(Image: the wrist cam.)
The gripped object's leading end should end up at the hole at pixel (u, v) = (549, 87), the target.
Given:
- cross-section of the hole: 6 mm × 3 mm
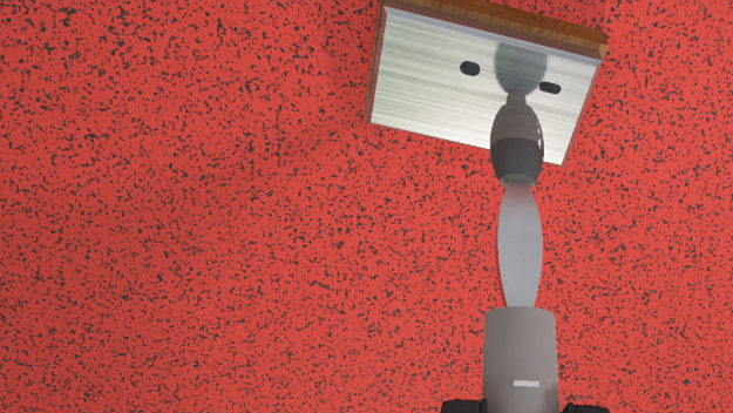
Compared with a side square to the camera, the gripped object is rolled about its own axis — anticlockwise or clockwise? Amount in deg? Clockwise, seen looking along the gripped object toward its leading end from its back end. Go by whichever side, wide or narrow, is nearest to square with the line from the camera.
10° clockwise
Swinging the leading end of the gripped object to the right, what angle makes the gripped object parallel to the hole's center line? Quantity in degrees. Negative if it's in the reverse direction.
-2
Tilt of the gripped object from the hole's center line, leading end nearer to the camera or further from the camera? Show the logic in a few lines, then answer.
Leading end at (516, 93)
50 mm back along its center line: (518, 266)
If it were straight, that would be at (520, 202)
The difference has a component of 75.6 px further from the camera
At about 3.84 px/mm, that's 75.6 / 3.84 = 19.7 mm
Its back end leans asin(19.7 / 50) = 23° that way, so its leading end points nearer to the camera
Answer: Nearer
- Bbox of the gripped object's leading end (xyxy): [509, 91, 522, 95]
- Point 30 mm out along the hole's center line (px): (558, 143)
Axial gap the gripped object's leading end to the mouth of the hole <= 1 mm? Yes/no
Yes
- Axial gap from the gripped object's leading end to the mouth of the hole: 0.5 mm
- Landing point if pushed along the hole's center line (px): (516, 92)
